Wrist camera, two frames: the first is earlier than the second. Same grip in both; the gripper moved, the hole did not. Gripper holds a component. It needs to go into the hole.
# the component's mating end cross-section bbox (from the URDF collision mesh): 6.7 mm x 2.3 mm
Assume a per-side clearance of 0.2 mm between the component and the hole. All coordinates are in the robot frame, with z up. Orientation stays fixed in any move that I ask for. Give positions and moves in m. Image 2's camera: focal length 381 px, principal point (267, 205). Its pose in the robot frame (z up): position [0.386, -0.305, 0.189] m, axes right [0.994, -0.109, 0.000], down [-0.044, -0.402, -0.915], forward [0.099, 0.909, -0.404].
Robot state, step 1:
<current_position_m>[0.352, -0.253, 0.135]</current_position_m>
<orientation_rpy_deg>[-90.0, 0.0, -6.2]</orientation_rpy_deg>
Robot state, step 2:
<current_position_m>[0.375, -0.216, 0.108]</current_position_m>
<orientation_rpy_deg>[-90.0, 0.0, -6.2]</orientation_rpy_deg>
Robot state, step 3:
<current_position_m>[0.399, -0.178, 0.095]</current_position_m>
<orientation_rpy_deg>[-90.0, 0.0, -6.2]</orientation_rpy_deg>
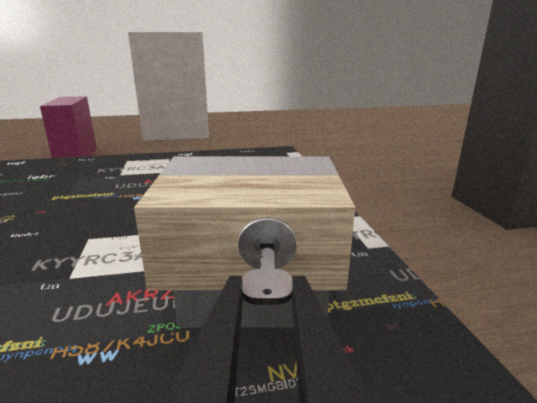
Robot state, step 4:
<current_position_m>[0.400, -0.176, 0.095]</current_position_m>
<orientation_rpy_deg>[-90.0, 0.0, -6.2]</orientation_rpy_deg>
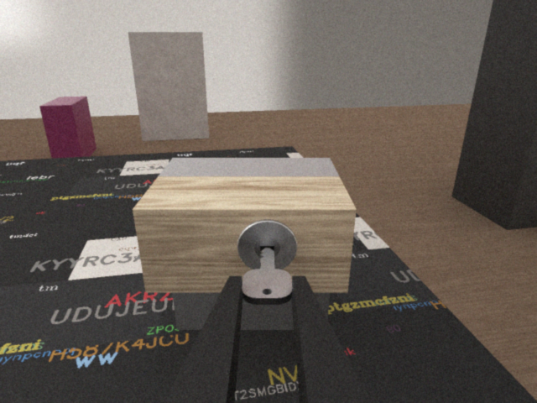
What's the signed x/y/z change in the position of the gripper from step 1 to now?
[0.048, 0.077, -0.040]

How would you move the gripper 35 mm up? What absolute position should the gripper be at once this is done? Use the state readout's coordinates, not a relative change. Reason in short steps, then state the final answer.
Now at [0.400, -0.176, 0.095]
Move by [0.000, 0.000, 0.035]
x: 0.400 + 0.000 = 0.400
y: -0.176 + 0.000 = -0.176
z: 0.095 + 0.035 = 0.130
Answer: [0.400, -0.176, 0.130]

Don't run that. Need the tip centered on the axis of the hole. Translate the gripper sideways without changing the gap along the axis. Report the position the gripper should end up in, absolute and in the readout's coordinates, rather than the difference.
[0.400, -0.176, 0.095]
